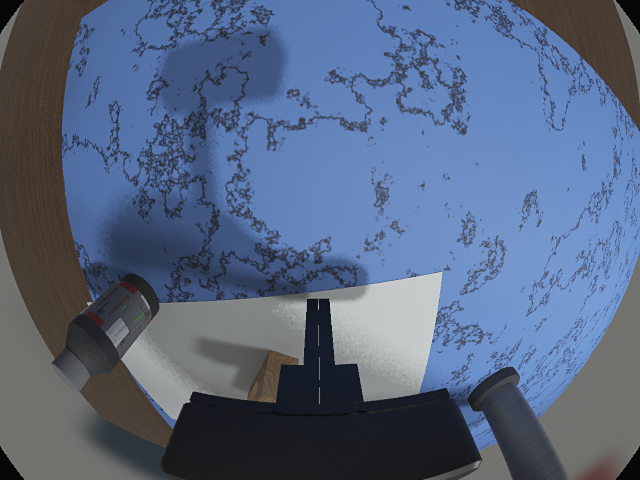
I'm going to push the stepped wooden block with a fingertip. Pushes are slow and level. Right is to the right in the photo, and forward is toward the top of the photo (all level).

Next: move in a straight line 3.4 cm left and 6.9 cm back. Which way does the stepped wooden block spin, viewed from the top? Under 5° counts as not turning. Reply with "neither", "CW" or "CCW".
neither

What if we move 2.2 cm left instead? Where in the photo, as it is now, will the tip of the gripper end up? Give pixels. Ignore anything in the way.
[288, 305]

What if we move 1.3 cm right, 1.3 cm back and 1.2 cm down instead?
[334, 310]
